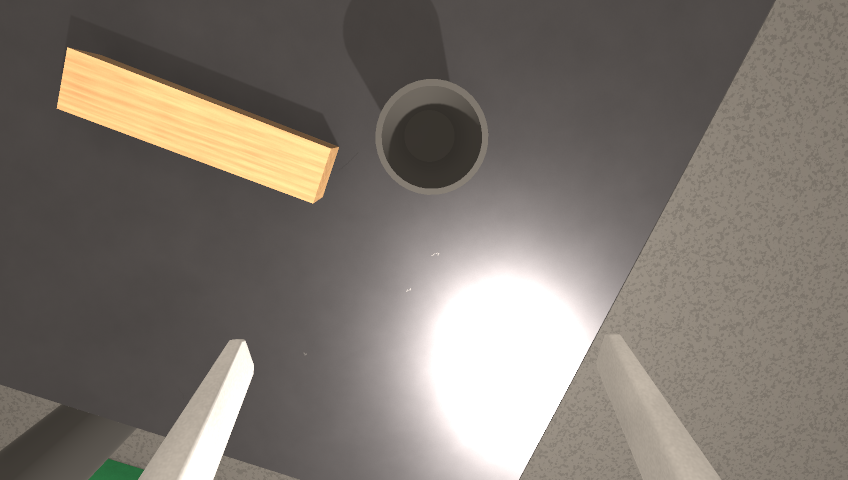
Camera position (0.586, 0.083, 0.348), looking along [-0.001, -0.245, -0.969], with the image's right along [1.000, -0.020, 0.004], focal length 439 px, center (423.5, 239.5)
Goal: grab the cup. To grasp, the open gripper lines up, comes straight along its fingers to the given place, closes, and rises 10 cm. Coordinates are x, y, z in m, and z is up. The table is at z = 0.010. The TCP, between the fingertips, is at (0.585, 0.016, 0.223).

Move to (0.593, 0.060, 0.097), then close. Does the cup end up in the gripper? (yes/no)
no

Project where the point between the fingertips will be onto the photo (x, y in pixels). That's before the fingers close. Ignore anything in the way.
(435, 171)

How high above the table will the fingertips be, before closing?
0.087 m
